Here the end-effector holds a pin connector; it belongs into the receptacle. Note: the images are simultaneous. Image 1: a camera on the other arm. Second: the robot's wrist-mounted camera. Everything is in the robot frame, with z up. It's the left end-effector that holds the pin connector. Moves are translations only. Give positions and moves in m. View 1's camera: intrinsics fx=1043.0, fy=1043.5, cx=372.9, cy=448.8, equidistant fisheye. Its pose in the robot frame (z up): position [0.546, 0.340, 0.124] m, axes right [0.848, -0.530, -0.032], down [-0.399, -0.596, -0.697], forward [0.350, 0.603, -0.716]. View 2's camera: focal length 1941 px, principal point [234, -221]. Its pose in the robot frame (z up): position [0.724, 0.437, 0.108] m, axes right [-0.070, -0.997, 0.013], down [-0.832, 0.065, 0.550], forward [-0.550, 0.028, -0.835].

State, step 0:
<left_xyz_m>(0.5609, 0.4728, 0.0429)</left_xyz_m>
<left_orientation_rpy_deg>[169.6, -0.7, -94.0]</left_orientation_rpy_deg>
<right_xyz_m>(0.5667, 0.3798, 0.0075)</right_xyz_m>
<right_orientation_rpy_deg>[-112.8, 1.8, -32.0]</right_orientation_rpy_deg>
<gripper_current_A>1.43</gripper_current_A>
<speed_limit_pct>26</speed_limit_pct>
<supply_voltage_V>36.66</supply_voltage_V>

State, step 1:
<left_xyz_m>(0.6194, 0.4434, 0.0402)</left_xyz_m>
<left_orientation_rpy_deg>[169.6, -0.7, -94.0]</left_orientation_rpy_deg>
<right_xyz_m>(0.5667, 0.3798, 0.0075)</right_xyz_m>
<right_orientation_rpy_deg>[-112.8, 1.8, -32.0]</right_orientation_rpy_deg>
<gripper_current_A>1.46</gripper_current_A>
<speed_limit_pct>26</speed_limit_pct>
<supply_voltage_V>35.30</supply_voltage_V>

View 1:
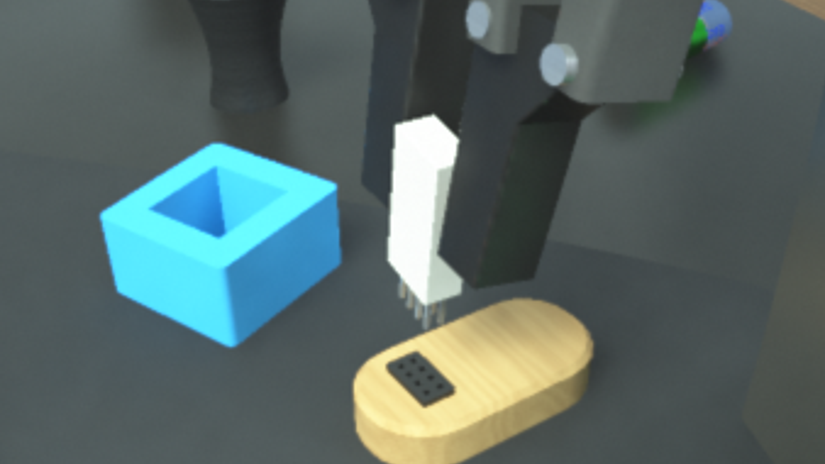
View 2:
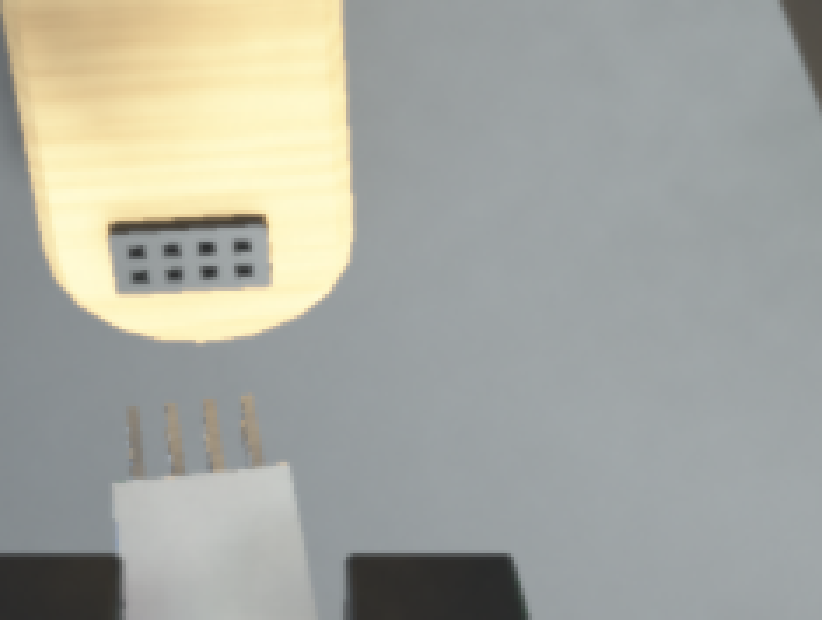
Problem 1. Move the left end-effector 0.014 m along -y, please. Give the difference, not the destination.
(0.0000, -0.0140, 0.0000)

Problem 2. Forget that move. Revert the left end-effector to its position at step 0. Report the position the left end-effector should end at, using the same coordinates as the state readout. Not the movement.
(0.5609, 0.4728, 0.0429)
